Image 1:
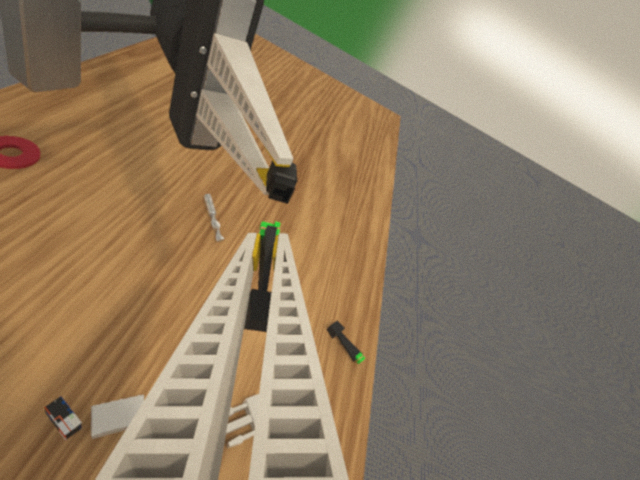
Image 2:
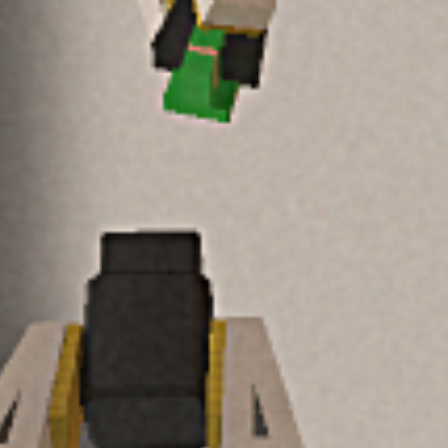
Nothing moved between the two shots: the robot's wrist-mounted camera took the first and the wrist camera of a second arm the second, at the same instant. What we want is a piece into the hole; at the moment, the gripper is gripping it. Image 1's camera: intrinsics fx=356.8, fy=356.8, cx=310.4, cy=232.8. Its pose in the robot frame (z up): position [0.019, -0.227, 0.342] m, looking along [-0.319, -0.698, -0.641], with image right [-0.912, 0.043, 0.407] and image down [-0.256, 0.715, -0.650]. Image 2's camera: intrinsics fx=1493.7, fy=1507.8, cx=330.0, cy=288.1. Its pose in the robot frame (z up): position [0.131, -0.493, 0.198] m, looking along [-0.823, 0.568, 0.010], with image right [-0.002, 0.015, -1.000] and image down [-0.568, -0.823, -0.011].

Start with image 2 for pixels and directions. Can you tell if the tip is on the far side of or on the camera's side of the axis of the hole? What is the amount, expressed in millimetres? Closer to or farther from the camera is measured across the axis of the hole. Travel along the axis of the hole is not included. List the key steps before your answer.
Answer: Image 2: tip at [195, 95], hole at [154, 260]
Image 1: tip at [269, 225], hole at [281, 193]
Let g be the gap along the axis, d the offset away from image 2's camera, and s the offset to the right in image 2
s ≈ 4.8 mm
In image 2 it looks 22.0 mm out along the axis: 0.81 g - 0.58 d + 0.01 s = 22.0
In image 1 it looks -6.4 mm across the axis (right is positive): 0.97 d - 0.26 s = -6.4
Solving: g = 23.3 mm, d = -5.3 mm
Answer: camera's side, 5.3 mm
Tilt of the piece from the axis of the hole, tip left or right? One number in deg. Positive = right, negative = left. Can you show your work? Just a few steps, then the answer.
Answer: Tip at [195, 95]
10 mm back along its center line: [213, 41]
If it were straight, that would be at [196, 40]
The difference has a component of 17.2 px right
At about 7.32 px/mm, that's 17.2 / 7.32 = 2.3 mm
Its tail end leans asin(2.3 / 10) = 13° that way, so its tip points left
Answer: -13
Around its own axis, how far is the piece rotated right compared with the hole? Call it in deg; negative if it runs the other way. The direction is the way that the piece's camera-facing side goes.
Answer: 3
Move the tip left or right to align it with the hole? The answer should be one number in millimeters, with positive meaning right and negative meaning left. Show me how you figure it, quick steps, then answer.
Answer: Tip at [195, 95], hole at [154, 260]
Gap along the axis ≈ 23.2 mm
Pushed straight in, it lands at [192, 235]
Its miss has a component of 38.0 px right
Scale that way ≈ 7.99 px/mm
Offset = 38.0 / 7.99 = 4.8 mm
Answer: -4.8
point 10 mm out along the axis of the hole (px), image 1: [281, 204]
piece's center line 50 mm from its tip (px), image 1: [259, 318]
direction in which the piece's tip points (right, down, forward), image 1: [0.02, -0.83, 0.56]
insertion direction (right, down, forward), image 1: [-0.07, -0.68, 0.73]
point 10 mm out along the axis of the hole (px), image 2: [156, 197]
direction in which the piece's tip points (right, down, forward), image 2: [-0.20, 0.80, -0.57]
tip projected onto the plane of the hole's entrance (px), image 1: [270, 197]
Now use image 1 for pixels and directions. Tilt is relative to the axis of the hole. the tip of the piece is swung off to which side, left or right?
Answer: right
